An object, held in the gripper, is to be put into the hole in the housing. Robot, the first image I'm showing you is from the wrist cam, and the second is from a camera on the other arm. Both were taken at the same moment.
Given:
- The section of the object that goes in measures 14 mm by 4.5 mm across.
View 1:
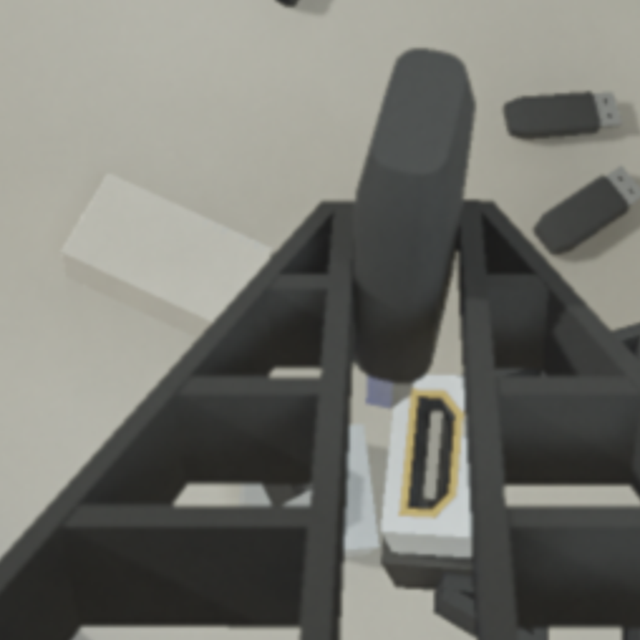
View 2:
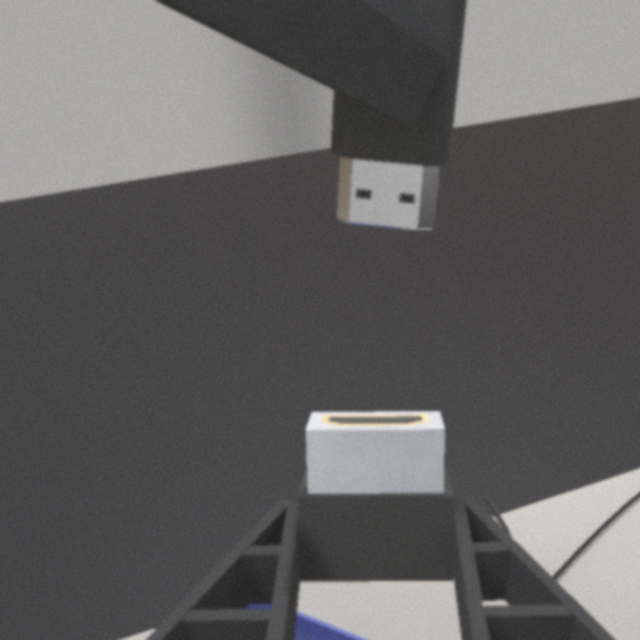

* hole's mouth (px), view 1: (432, 452)
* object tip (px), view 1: (401, 350)
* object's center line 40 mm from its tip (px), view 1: (418, 136)
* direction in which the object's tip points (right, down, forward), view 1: [-0.03, 0.58, 0.82]
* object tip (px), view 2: (384, 224)
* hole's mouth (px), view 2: (375, 420)
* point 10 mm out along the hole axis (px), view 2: (374, 356)
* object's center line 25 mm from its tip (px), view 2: (400, 32)
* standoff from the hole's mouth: 29.4 mm
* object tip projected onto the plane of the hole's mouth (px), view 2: (386, 420)
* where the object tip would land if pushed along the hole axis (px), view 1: (433, 439)
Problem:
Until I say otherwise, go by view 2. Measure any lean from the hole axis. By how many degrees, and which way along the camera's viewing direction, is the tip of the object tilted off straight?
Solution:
10° away from the camera
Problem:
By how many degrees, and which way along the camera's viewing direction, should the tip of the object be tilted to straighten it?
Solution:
10° toward the camera
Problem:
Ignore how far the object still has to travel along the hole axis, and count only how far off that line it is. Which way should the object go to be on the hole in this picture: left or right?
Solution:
left
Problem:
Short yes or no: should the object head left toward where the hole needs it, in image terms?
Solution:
Yes
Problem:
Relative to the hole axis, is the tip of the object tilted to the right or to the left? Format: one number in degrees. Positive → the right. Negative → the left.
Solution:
-5
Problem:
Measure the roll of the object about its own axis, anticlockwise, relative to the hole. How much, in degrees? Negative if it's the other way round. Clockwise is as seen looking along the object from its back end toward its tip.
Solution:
-7
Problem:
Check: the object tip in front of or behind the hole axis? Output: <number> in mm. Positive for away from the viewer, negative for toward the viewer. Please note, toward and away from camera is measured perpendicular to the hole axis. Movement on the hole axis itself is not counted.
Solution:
0.0
